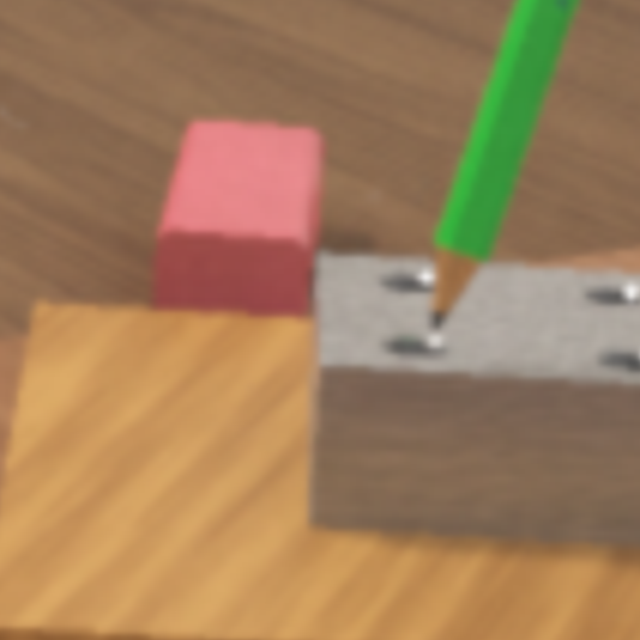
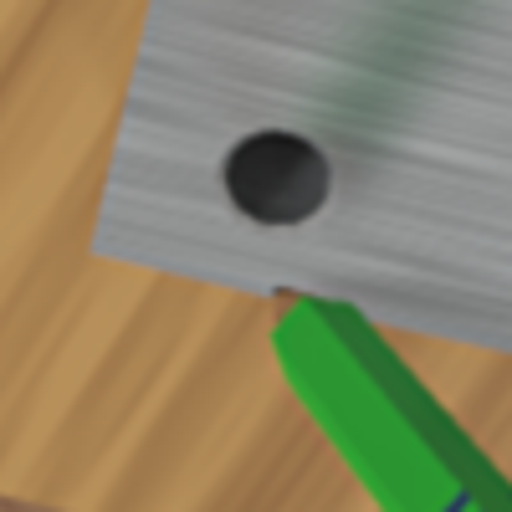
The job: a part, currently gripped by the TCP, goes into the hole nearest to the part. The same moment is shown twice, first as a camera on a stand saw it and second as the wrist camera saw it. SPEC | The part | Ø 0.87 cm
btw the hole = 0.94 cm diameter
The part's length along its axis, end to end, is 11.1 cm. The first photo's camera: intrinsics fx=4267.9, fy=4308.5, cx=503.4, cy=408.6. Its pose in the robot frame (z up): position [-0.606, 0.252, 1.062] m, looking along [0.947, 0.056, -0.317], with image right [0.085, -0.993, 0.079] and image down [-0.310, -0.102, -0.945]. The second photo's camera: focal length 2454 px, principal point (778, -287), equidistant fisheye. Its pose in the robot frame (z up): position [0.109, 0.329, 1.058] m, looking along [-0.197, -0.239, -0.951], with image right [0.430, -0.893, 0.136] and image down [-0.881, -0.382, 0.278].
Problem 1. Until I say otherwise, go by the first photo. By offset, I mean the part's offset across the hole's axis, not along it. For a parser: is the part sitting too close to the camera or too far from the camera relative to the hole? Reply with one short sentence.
It is too close to the camera.
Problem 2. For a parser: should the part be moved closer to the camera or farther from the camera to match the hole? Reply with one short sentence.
It should be moved farther from the camera.
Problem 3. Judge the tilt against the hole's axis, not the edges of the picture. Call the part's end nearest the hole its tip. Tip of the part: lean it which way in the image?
Right
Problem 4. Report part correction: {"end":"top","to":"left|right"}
{"end":"top","to":"left"}
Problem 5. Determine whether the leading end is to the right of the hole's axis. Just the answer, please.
Yes
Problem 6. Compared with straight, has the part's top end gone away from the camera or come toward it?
Away
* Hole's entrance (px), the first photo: (415, 346)
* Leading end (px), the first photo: (433, 331)
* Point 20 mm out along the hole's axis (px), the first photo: (425, 219)
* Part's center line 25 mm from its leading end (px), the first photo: (488, 173)
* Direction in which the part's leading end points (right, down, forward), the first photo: [-0.33, 0.94, 0.07]
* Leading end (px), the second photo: (278, 290)
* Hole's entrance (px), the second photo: (277, 183)
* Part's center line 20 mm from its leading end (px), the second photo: (345, 374)
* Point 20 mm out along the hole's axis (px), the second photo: (265, 295)
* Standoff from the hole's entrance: 4.9 mm
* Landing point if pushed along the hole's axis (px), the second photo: (281, 263)
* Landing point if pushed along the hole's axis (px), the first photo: (431, 363)
